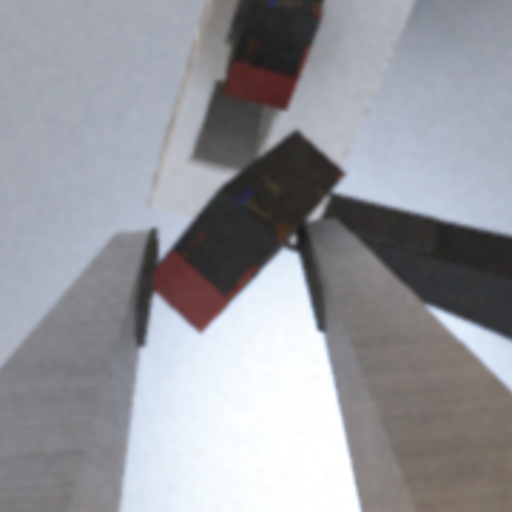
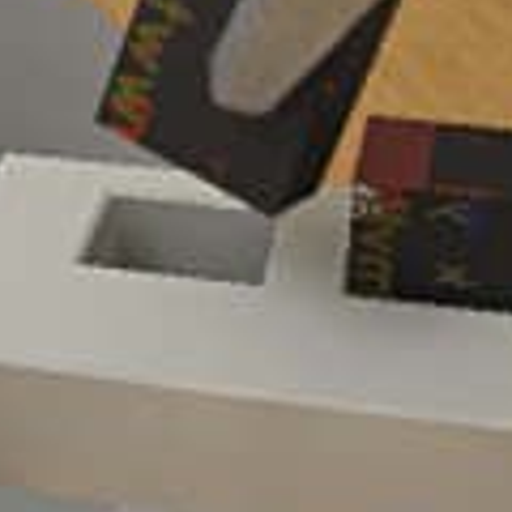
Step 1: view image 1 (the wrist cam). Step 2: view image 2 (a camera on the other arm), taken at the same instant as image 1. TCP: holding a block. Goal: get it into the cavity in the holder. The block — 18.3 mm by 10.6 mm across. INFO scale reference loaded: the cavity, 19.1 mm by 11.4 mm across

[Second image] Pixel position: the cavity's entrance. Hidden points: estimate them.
(182, 233)
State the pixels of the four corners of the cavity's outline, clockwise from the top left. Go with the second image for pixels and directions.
(110, 190), (283, 208), (261, 281), (78, 260)
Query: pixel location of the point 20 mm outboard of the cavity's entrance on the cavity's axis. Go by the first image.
(219, 212)
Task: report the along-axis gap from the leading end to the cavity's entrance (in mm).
18 mm
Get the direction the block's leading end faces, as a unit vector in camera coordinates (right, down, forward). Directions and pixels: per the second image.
[-0.37, 0.86, 0.35]
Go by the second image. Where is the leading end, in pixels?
(207, 158)
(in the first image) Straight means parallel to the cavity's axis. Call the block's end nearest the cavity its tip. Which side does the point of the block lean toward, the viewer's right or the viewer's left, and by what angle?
The viewer's right, 18°
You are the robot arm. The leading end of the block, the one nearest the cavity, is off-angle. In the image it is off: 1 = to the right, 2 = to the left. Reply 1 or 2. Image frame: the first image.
1
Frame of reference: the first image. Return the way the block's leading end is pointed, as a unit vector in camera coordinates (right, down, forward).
[0.26, -0.16, 0.95]
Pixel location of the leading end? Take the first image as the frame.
(287, 191)
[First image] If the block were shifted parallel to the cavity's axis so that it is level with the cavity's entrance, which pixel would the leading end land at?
(295, 119)
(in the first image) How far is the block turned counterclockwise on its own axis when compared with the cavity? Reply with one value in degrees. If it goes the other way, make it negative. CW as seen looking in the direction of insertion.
-17
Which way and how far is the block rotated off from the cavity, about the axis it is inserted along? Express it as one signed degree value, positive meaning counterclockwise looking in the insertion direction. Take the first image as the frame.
-17°
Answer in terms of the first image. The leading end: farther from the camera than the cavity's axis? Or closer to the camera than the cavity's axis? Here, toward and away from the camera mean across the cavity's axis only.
closer
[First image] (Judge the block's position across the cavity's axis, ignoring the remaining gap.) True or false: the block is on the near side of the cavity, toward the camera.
True
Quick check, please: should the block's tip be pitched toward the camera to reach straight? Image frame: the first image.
Yes
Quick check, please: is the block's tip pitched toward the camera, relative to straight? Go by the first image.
No
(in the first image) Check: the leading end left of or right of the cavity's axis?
right
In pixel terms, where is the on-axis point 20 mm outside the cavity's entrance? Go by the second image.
(166, 74)
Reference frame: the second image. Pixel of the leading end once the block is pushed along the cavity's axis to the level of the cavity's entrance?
(219, 302)
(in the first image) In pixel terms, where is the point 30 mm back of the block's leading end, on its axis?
(213, 258)
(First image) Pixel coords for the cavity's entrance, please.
(234, 130)
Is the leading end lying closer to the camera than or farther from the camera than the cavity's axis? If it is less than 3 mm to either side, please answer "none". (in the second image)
closer
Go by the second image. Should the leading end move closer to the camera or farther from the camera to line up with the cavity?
farther
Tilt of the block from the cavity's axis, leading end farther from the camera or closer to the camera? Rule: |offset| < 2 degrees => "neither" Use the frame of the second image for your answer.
closer
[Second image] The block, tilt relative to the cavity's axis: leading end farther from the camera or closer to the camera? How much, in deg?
closer, 16 degrees
